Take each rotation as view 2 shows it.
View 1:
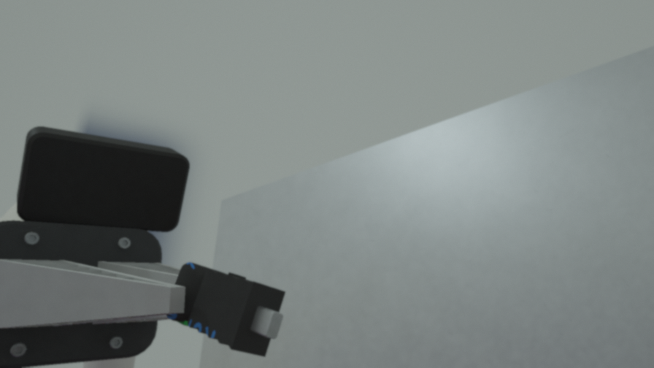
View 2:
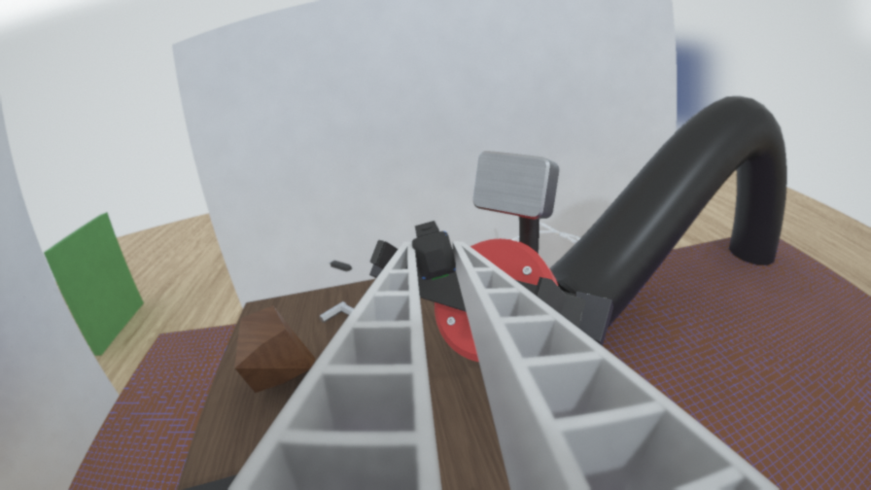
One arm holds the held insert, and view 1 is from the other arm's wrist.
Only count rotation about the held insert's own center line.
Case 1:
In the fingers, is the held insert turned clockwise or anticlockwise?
Anticlockwise
